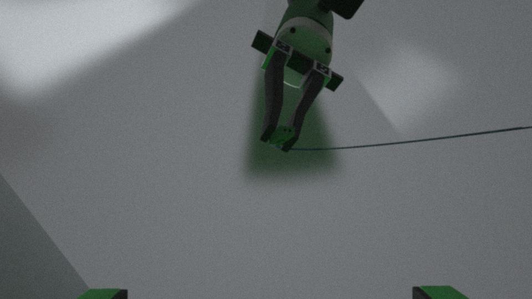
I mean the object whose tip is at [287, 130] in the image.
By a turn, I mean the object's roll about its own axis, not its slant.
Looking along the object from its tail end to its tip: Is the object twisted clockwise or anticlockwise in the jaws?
Clockwise
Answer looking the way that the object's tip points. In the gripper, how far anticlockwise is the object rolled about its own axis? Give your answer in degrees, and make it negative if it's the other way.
-23
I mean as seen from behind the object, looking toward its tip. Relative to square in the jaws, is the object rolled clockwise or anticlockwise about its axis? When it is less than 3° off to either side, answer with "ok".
Clockwise
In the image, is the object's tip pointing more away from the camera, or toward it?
Toward
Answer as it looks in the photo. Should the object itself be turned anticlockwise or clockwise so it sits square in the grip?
Clockwise
